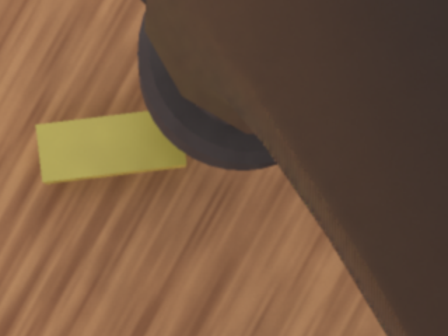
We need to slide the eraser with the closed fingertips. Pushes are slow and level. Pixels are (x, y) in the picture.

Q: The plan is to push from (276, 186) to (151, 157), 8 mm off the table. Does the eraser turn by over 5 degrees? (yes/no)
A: no
